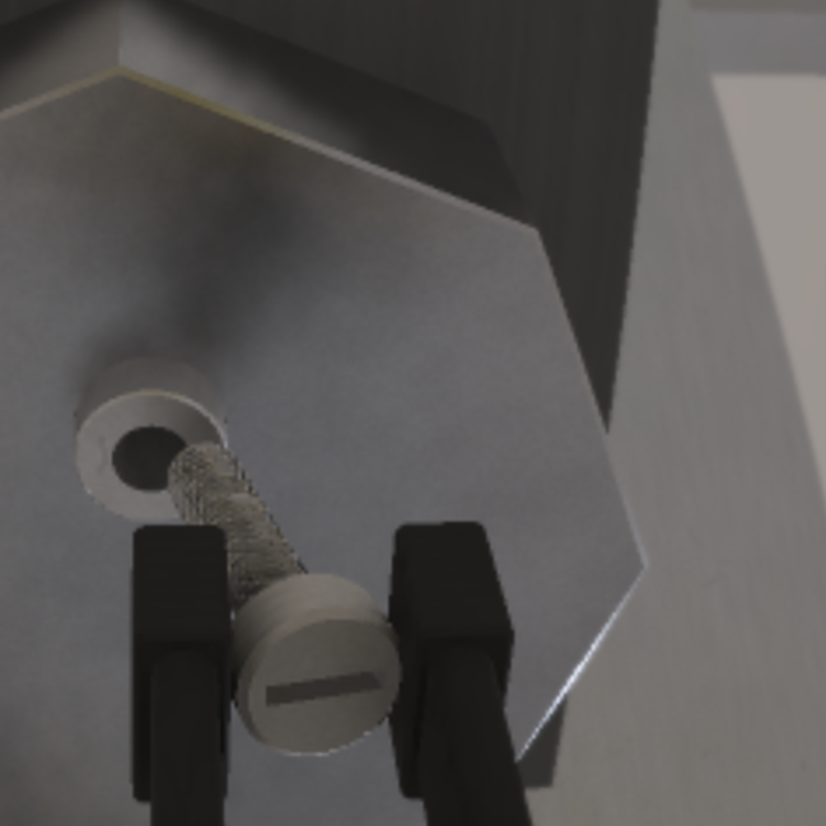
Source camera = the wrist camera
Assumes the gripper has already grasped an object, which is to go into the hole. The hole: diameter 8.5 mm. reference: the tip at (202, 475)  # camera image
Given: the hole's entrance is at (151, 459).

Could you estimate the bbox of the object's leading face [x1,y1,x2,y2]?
[167, 442, 236, 507]
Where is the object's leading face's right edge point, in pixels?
(237, 470)
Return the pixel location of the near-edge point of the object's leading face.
(200, 442)
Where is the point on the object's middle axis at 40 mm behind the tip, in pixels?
(314, 668)
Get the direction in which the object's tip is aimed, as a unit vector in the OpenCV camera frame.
[-0.22, -0.27, 0.94]
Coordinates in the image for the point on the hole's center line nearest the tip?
(151, 480)
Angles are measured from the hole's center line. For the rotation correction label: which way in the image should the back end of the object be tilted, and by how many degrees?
Left, 13°
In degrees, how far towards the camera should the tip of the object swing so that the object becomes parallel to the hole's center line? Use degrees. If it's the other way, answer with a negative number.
7
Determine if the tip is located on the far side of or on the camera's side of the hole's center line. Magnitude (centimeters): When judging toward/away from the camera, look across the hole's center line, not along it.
camera's side, 0.05 cm
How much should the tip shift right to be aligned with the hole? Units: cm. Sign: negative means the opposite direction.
-0.54
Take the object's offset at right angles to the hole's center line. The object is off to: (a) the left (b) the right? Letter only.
b
